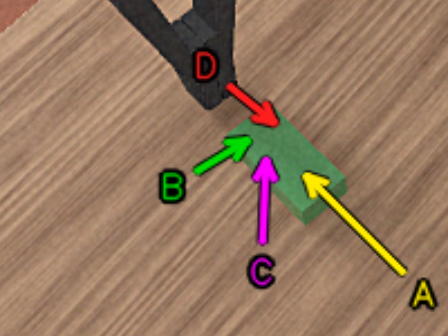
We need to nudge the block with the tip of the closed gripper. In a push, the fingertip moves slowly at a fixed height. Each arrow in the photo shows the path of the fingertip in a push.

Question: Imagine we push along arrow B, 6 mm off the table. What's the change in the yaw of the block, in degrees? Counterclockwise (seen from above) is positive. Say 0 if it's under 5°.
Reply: -27

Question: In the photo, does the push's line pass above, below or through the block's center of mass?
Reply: Above it

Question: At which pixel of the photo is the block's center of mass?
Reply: (286, 163)

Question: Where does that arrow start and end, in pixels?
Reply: From (197, 170) to (246, 140)
